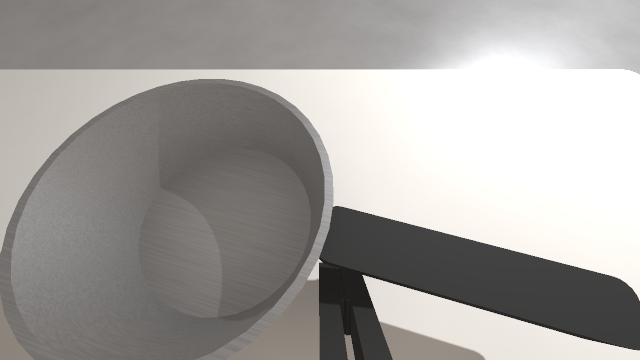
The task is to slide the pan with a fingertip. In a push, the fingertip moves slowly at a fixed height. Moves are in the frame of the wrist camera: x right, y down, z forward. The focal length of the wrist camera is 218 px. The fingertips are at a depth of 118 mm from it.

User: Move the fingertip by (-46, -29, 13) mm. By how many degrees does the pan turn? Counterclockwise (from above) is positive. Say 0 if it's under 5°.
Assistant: 9
